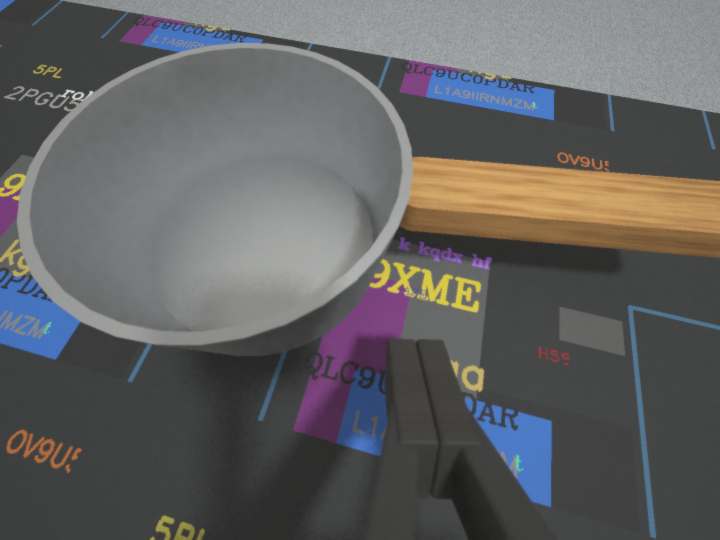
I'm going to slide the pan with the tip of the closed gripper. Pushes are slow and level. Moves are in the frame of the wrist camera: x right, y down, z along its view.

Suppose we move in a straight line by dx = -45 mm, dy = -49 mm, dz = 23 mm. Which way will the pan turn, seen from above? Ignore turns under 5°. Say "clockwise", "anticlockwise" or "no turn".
no turn

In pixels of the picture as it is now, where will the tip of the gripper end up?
[290, 222]

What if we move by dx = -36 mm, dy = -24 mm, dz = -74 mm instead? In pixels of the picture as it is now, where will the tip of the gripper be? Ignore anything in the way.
[170, 340]

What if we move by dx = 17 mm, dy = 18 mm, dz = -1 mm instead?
[465, 419]
